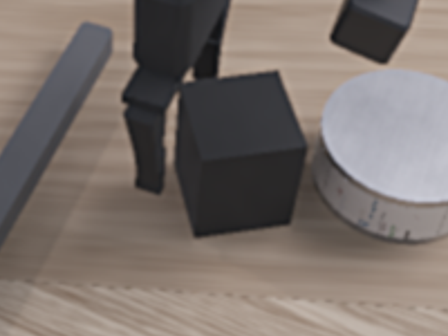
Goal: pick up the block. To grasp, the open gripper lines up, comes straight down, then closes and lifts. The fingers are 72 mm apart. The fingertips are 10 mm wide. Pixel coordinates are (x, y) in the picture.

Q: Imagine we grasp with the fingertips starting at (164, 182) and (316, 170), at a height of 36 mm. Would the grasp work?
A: Yes.
